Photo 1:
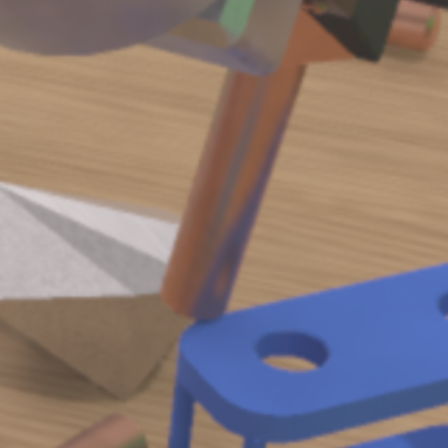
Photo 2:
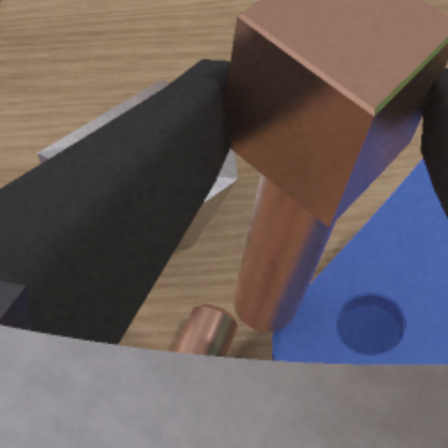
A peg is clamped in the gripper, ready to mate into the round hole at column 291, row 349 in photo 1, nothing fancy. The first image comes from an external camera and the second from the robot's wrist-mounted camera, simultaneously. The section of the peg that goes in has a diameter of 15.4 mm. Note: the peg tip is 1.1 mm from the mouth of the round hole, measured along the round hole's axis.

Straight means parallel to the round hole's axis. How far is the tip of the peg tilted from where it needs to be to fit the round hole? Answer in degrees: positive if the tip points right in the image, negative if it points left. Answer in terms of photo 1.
-9°

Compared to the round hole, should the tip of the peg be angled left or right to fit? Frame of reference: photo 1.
Right.

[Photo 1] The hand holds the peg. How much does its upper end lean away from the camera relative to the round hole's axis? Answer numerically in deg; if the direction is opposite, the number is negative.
-3

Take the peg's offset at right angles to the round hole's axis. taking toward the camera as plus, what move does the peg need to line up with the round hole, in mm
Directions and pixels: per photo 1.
+11.5 mm
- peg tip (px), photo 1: [191, 304]
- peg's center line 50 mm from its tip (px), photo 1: [252, 113]
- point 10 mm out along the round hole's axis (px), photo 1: [297, 309]
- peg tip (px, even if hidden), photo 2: [264, 305]
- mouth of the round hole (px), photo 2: [370, 323]
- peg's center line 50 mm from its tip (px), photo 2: [298, 201]
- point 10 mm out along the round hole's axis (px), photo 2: [373, 307]
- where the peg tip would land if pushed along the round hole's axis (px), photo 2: [265, 306]
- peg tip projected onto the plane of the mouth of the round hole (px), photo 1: [191, 308]

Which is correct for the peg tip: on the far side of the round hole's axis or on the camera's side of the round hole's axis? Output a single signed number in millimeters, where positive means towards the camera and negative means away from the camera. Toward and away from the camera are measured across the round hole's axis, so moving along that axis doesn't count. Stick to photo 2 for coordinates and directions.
-3.7
